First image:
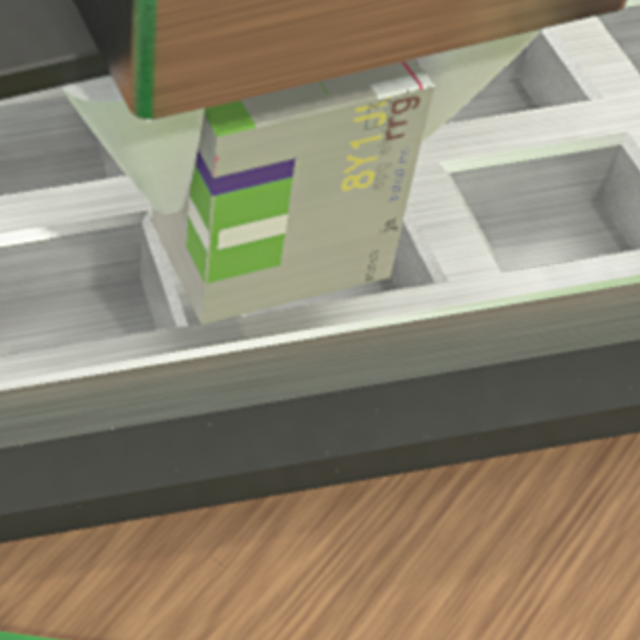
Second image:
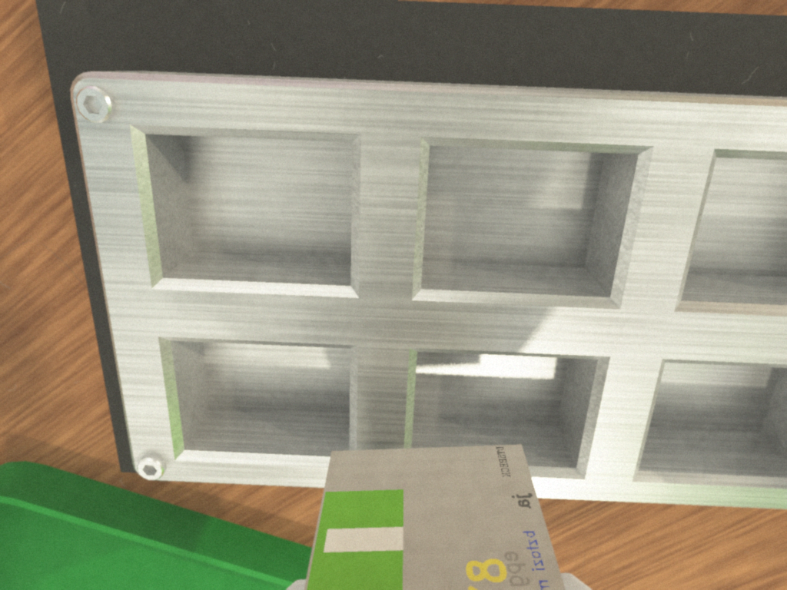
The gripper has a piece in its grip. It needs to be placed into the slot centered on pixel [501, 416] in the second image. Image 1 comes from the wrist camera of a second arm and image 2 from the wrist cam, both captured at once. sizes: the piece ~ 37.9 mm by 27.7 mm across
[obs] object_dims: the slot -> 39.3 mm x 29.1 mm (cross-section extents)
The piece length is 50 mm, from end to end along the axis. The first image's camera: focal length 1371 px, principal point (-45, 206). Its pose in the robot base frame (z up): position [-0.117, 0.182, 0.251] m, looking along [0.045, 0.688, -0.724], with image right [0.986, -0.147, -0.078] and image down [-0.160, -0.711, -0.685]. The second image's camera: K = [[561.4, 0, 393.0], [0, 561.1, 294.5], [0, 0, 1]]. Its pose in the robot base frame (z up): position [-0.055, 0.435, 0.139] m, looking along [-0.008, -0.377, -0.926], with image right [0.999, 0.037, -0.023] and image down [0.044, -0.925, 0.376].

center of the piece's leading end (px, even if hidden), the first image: (267, 250)
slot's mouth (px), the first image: (319, 240)
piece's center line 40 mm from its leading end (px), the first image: (286, 98)
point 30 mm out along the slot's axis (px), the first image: (336, 137)
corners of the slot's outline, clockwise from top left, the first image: (208, 206), (384, 177), (436, 277), (247, 308)
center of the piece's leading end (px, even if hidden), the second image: (428, 500)
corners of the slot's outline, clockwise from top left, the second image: (417, 355), (600, 363), (578, 473), (410, 465)
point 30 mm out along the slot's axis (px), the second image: (527, 515)
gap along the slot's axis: 14.2 mm
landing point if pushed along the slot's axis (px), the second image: (426, 457)
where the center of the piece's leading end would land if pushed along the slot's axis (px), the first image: (261, 296)
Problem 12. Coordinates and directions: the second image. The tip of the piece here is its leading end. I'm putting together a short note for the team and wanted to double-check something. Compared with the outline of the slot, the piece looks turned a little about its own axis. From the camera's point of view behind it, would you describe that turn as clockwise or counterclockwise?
Counterclockwise
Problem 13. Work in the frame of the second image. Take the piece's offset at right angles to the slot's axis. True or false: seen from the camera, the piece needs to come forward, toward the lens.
True
